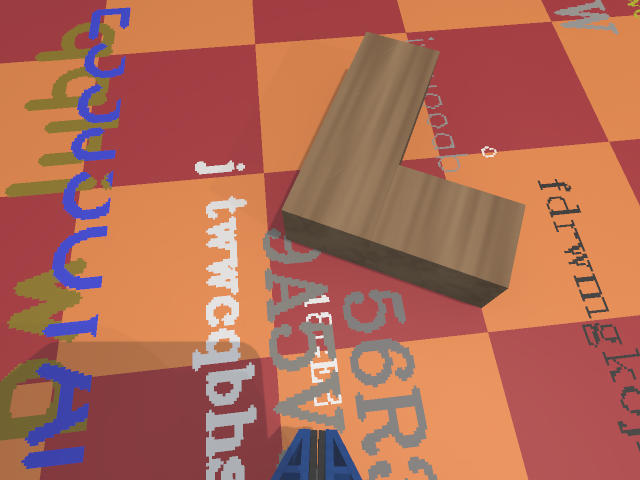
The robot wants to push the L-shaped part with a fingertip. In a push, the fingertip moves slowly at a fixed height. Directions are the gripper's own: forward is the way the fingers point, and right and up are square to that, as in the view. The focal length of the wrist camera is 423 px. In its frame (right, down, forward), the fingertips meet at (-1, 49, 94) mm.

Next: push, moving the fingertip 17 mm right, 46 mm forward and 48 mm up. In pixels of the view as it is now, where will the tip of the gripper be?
(382, 198)

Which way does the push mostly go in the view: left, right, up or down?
up

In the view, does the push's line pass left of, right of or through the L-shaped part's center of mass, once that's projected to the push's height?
Through it

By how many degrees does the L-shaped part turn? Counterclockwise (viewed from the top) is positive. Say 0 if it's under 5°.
0
